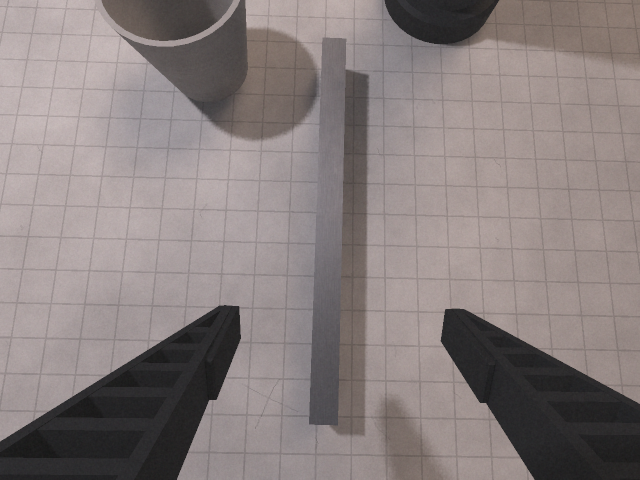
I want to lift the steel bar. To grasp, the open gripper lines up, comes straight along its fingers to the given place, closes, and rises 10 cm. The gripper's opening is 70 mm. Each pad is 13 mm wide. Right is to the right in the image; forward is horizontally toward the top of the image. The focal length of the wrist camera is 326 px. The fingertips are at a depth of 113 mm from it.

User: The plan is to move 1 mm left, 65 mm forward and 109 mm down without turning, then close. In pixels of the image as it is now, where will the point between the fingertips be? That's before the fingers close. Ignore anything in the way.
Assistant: [326, 214]

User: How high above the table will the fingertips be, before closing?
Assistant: 8 mm

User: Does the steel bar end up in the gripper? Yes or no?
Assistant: Yes
